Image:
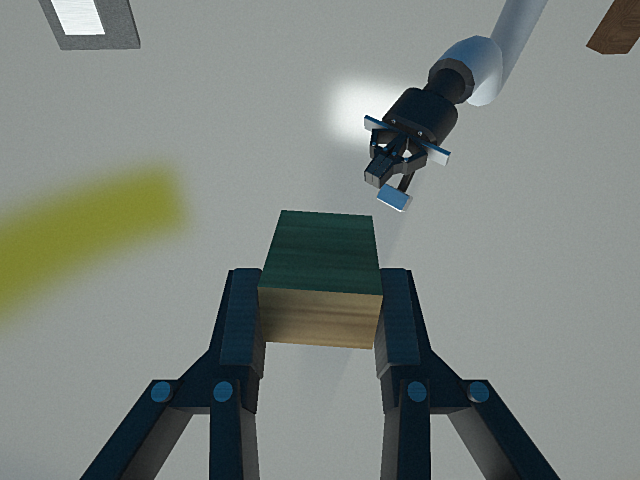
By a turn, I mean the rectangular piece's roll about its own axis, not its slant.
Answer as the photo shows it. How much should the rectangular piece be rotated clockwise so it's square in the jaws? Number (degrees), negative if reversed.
-2
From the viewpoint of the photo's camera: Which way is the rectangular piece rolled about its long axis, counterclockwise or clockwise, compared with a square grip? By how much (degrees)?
Clockwise, 2 deg
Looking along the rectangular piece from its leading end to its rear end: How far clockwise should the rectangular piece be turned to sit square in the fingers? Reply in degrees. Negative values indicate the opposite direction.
2
